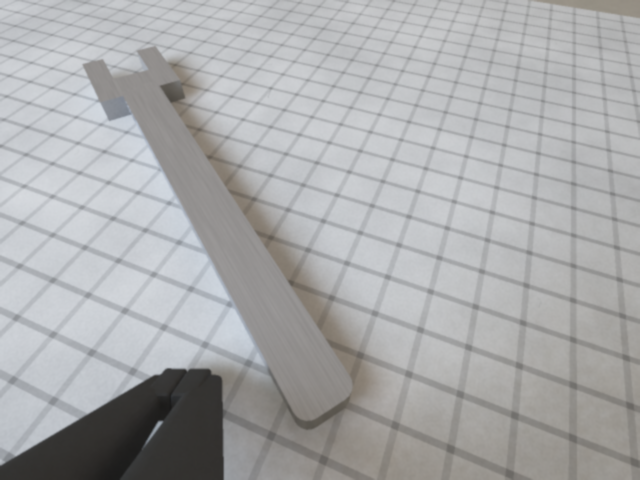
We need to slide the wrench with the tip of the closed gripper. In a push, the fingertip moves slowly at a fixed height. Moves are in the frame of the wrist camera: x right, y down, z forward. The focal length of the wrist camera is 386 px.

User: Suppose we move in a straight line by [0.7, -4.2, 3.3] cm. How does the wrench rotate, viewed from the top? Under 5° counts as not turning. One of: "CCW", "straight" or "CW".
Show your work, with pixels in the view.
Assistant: The push goes from [188, 380] to [236, 235].
In the view, it goes mostly up.
The center of mass is at [183, 164].
The push's line passes right of the center of mass.
Pushing up, right of the center of mass, turns it counterclockwise.
Answer: CCW

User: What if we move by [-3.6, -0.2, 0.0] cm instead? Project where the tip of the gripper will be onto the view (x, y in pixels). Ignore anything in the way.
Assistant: [63, 373]

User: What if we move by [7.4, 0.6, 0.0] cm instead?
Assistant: [443, 401]

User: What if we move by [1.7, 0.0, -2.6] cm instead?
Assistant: [227, 422]

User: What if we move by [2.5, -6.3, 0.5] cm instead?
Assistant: [276, 164]
